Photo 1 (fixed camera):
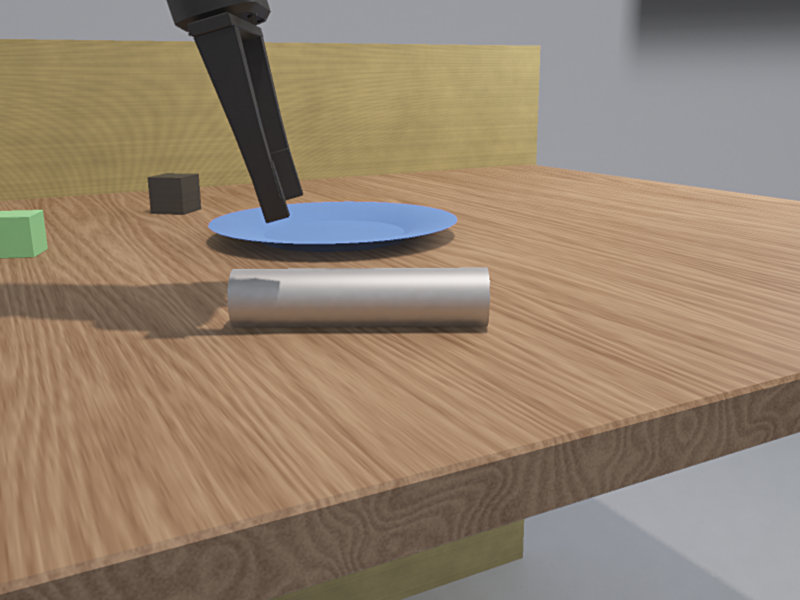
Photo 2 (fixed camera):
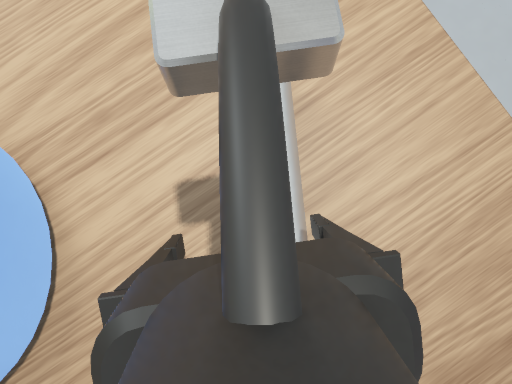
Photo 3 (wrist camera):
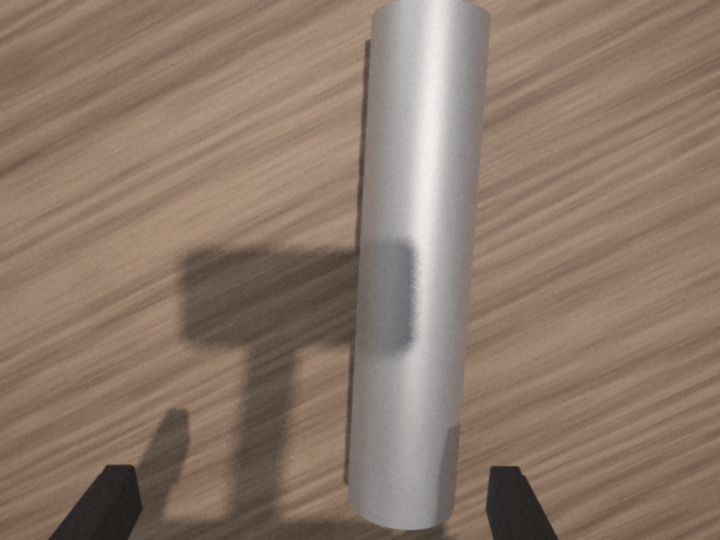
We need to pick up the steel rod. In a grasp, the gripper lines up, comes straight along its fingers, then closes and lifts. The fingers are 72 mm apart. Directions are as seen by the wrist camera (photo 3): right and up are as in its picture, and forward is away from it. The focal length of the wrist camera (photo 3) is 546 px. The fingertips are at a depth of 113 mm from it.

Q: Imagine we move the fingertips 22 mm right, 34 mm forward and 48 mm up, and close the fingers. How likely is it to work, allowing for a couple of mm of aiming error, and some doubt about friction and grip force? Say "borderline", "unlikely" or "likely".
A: borderline

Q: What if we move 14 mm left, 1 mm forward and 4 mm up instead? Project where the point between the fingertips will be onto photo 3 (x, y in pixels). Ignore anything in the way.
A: (246, 464)

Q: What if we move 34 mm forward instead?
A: (324, 437)

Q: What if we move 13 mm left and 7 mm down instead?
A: (249, 522)

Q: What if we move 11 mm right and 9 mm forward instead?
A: (367, 472)

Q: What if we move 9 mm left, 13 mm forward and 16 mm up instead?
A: (277, 395)
